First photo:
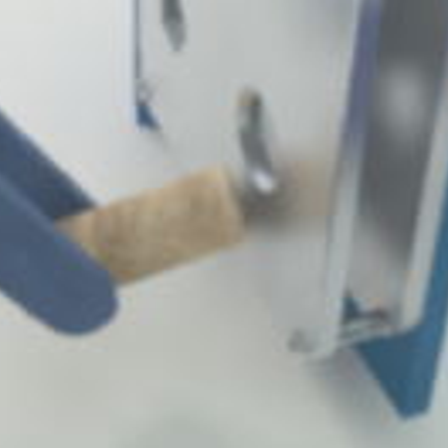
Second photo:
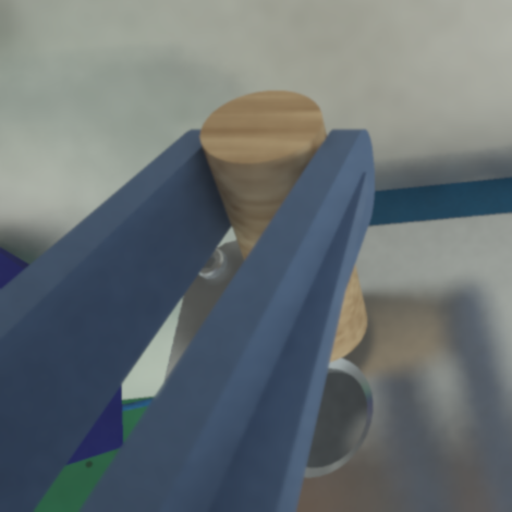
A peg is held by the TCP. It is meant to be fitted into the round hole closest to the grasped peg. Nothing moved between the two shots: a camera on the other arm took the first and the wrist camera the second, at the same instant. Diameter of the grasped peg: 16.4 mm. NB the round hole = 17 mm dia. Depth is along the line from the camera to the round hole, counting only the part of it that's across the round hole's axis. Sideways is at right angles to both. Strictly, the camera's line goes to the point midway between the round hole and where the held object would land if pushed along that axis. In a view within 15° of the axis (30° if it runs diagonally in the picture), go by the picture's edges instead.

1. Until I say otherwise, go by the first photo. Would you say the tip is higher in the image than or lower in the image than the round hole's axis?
lower
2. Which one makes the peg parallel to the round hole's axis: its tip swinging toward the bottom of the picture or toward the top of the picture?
down
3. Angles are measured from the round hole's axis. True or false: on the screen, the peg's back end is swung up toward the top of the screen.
False
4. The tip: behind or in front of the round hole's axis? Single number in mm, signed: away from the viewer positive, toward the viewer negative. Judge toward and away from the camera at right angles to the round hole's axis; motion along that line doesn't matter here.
10
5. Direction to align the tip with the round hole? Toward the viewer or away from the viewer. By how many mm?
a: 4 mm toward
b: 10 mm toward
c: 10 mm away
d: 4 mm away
b
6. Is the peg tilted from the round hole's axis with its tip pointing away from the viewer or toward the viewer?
toward
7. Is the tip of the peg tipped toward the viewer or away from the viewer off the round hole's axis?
toward
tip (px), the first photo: (237, 201)
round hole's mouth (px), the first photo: (256, 139)
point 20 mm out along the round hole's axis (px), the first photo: (157, 159)
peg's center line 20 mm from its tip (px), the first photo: (142, 235)
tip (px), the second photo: (320, 326)
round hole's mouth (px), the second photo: (317, 414)
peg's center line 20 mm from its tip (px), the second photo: (298, 250)
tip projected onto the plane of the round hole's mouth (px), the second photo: (328, 331)
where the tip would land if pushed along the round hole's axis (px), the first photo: (252, 198)
